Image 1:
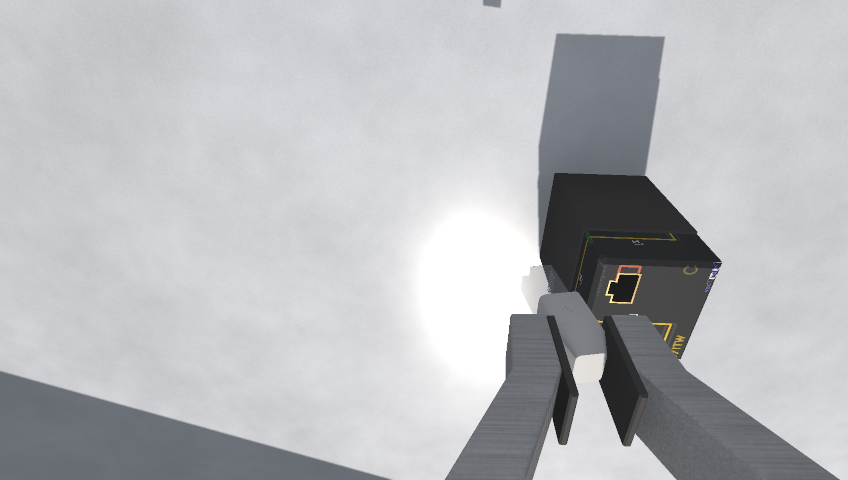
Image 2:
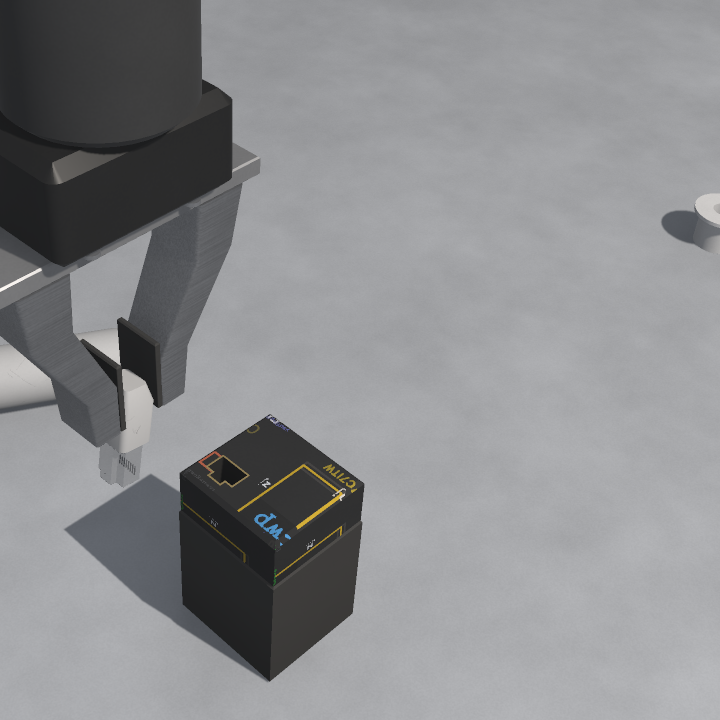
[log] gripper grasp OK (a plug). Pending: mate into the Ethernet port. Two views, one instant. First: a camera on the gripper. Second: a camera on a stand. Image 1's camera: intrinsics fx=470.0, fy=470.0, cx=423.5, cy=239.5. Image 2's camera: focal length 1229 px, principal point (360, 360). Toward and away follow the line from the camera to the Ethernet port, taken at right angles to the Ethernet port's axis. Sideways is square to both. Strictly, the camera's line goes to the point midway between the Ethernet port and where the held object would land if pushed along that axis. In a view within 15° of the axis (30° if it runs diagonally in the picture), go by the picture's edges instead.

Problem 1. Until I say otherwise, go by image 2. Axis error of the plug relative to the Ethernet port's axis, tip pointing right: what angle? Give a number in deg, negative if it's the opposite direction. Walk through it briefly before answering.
Tip at (118, 474)
30 mm back along its center line: (125, 398)
If it were straight, that would be at (112, 405)
The difference has a component of 12.2 px right
At about 3.41 px/mm, that's 12.2 / 3.41 = 3.6 mm
Its tail end leans asin(3.6 / 30) = 7° that way, so its tip points left
Answer: -7

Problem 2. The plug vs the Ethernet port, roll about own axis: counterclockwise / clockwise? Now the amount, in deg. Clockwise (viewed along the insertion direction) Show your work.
Across its tip, its midline runs from (107, 480) to (129, 468)
Matched to the Ethernet port, that would run from (107, 479) to (129, 469)
So it's rolled about 2° counterclockwise
Answer: Counterclockwise, 2°

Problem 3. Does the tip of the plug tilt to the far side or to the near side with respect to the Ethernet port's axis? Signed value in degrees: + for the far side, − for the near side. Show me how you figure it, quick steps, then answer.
Tip at (118, 474)
30 mm back along its center line: (125, 398)
If it were straight, that would be at (112, 405)
The difference has a component of 7.3 px to the far side
At about 2.3 px/mm, that's 7.3 / 2.3 = 3.2 mm
Its tail end leans asin(3.2 / 30) = 6° that way, so its tip points to the near side
Answer: -6

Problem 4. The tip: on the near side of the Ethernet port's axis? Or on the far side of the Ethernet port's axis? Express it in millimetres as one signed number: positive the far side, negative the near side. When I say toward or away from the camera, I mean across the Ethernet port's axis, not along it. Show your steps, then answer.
Image 2: tip at (118, 474), Ethernet port at (227, 471)
Image 1: tip at (538, 280), Ethernet port at (625, 288)
Let g be the gap along the axis, d the offset away from image 2's camera, and s the offset to the right in image 2
s ≈ -34.7 mm
In image 2 it looks -0.7 mm out along the axis: 0.69 g + 0.73 d + 0.04 s = -0.7
In image 1 it looks -21.4 mm across the axis (right is positive): 0.96 d + 0.28 s = -21.4
Solving: g = 13.9 mm, d = -12.2 mm
Answer: -12.2

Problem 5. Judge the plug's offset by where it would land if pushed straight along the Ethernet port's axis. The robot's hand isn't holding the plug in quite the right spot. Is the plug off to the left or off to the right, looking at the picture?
It's off to the left.

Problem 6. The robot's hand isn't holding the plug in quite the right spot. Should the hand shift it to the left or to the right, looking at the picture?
It should shift it to the right.
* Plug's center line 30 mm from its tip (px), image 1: (577, 349)
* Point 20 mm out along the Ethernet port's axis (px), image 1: (646, 327)
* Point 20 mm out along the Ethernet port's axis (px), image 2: (227, 428)
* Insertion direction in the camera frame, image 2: [-0.07, 0.75, 0.66]
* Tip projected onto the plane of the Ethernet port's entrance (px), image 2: (121, 504)
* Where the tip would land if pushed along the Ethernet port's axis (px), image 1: (530, 255)

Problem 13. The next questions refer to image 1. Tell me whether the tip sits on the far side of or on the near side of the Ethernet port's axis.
Near side
